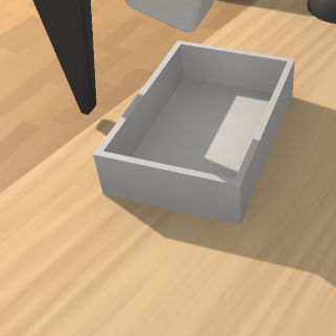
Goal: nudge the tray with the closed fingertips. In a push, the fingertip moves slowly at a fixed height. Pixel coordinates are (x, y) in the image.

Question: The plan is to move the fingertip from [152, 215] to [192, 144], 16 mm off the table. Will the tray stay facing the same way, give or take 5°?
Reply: Yes
